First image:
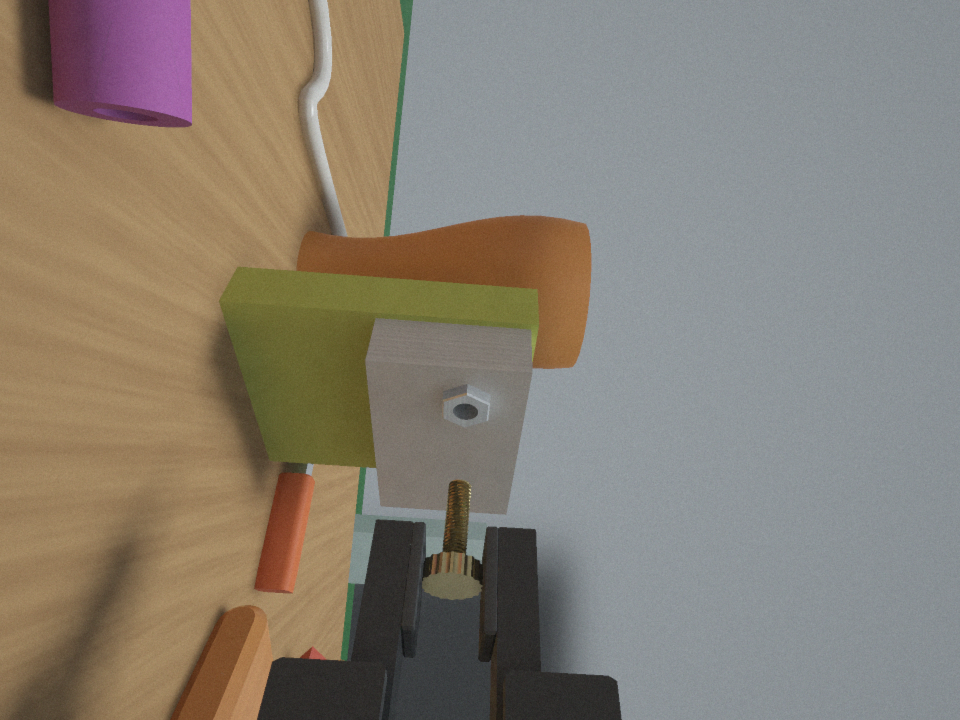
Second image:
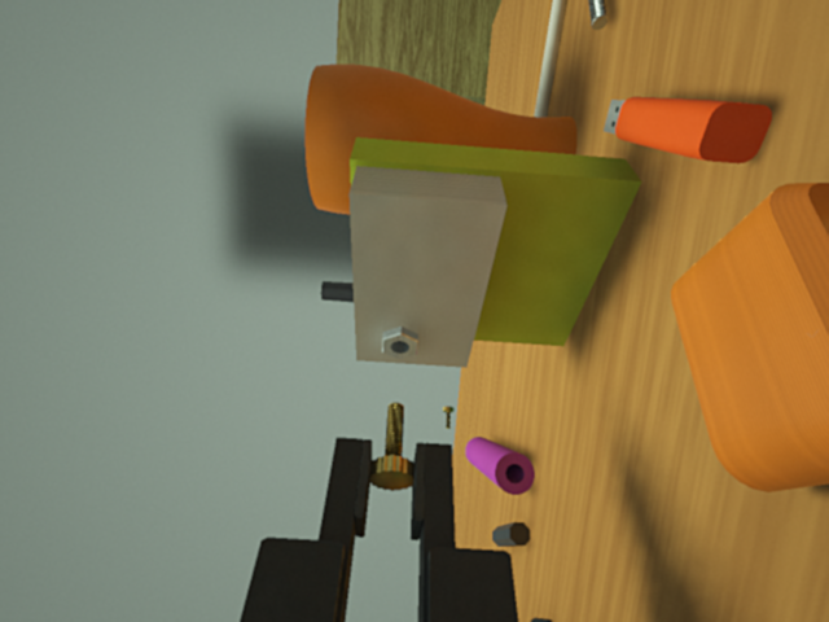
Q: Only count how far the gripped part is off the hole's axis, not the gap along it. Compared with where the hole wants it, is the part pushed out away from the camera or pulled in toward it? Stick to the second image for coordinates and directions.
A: Pushed out
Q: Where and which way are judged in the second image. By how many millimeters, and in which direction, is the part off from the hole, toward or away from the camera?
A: 1.5 mm away from the camera
